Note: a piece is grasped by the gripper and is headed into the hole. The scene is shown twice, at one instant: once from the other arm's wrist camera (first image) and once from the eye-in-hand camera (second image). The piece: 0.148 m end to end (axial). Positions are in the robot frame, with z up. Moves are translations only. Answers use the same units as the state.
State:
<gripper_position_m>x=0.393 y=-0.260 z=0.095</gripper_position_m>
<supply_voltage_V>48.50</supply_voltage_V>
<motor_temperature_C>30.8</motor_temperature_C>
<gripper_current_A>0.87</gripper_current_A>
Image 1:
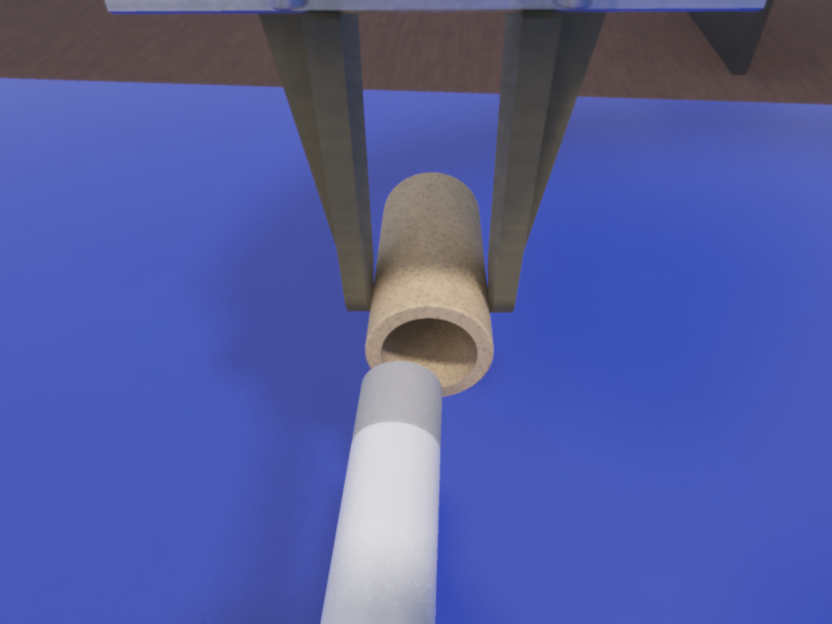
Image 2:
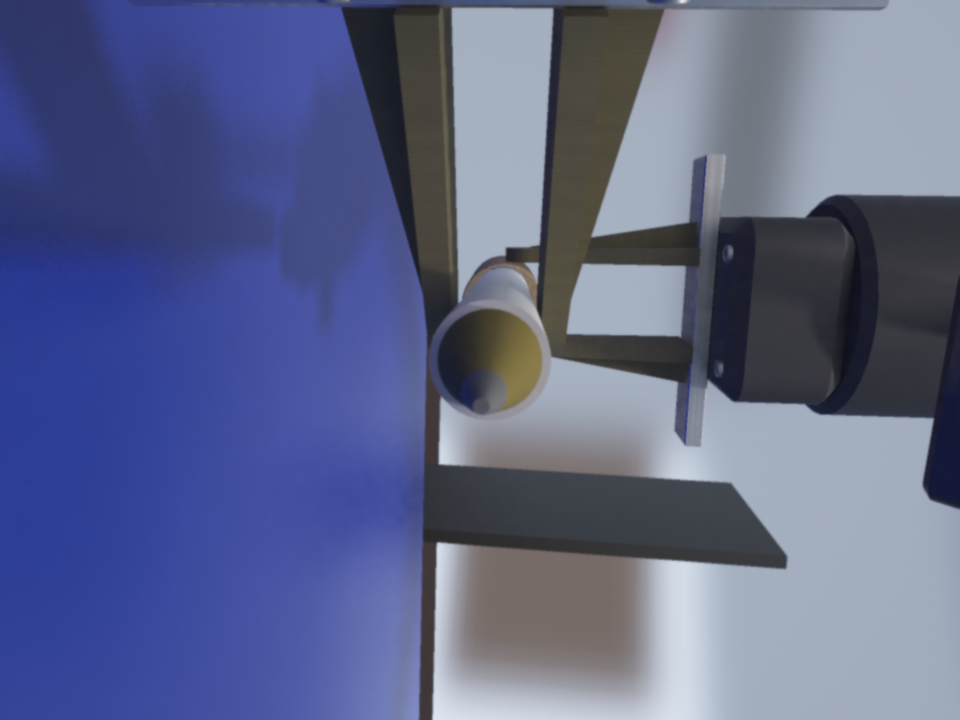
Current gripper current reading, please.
0.87 A

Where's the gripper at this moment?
x=0.393 y=-0.260 z=0.095

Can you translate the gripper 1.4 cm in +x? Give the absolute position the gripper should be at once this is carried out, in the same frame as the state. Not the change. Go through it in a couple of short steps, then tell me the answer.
Now at x=0.393 y=-0.260 z=0.095
Move by x=0.014 y=0.000 z=0.000
x: 0.393 + 0.014 = 0.407
y: -0.260 + 0.000 = -0.260
z: 0.095 + 0.000 = 0.095
Answer: x=0.407 y=-0.260 z=0.095
